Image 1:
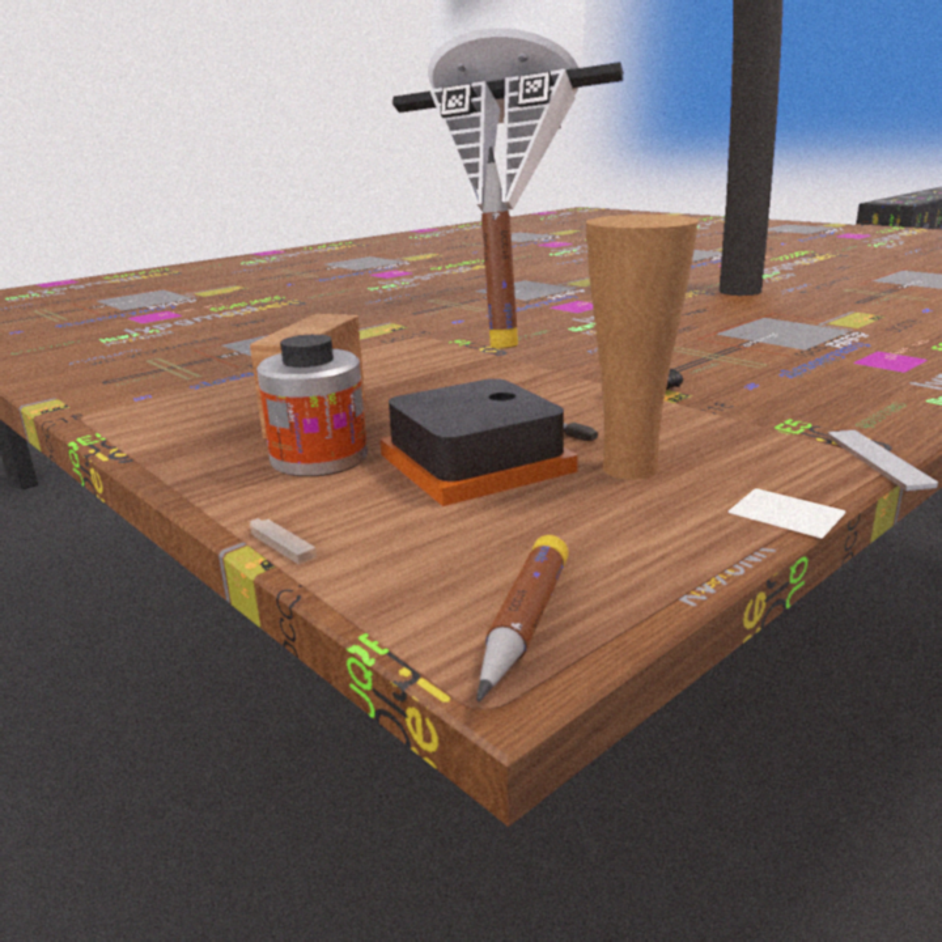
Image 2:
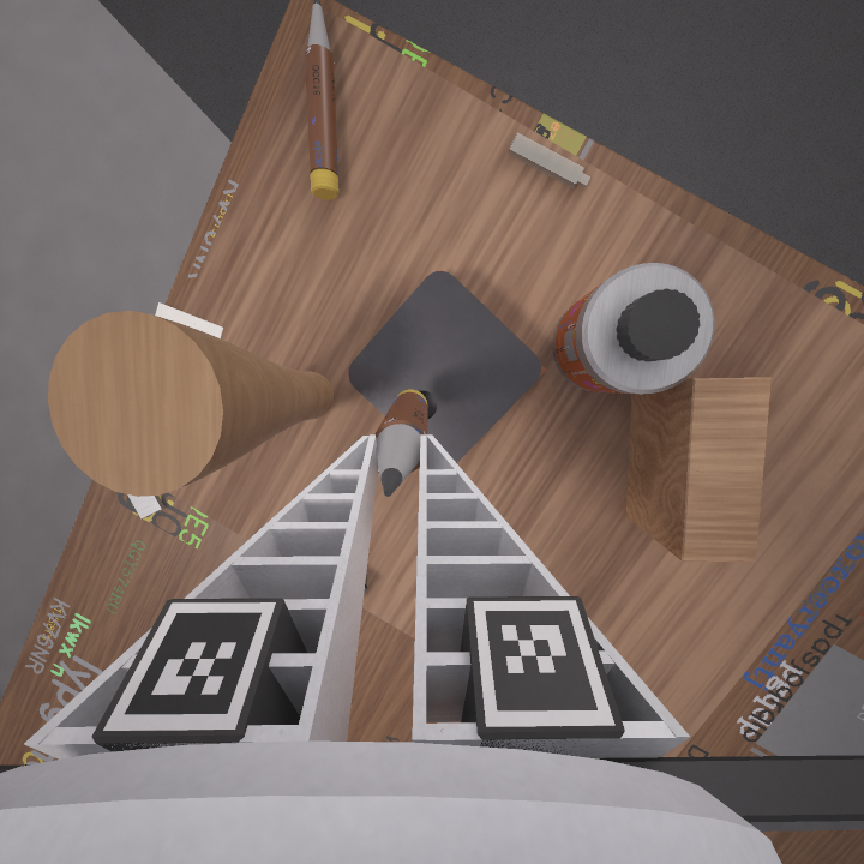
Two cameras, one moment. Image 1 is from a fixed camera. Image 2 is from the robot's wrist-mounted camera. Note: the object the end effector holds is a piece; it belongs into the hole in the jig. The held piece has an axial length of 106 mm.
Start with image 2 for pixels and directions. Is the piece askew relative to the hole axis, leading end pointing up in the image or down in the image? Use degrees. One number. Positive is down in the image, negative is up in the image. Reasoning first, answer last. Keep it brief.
Leading end at [410, 406]
50 mm back along its center line: [404, 429]
If it were straight, that would be at [391, 413]
The difference has a component of 15.9 px down in the image
At about 2.98 px/mm, that's 15.9 / 2.98 = 5.3 mm
Its tail end leans asin(5.3 / 50) = 6° that way, so its leading end points up in the image
So: -6

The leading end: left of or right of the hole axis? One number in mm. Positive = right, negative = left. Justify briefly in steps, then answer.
Leading end at [410, 406], hole at [422, 405]
Gap along the axis ≈ 29.9 mm
Pushed straight in, it lands at [417, 403]
Its miss has a component of 4.2 px left
Scale that way ≈ 1.84 px/mm
Offset = 4.2 / 1.84 = 2.3 mm
So: -2.3

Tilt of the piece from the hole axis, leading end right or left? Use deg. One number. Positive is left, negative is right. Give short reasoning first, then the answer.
Leading end at [410, 406]
50 mm back along its center line: [404, 429]
If it were straight, that would be at [391, 413]
The difference has a component of 12.7 px right
At about 2.96 px/mm, that's 12.7 / 2.96 = 4.3 mm
Its tail end leans asin(4.3 / 50) = 5° that way, so its leading end points left
So: 5

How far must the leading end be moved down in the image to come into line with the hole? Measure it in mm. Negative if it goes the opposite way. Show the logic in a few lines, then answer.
Leading end at [410, 406], hole at [422, 405]
Gap along the axis ≈ 29.9 mm
Pushed straight in, it lands at [417, 403]
Its miss has a component of 2.1 px up in the image
Scale that way ≈ 1.85 px/mm
Offset = 2.1 / 1.85 = 1.1 mm
So: 1.1
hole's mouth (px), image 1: [502, 396]
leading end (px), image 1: [504, 346]
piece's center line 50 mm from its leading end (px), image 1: [498, 255]
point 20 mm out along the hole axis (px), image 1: [501, 363]
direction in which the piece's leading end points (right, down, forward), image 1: [0.08, 0.96, 0.27]
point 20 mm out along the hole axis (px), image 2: [418, 407]
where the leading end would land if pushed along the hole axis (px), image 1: [505, 397]

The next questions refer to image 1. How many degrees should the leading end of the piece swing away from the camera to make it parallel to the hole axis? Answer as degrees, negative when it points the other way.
7

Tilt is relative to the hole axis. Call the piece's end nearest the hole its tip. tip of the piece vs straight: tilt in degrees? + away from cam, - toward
-7°
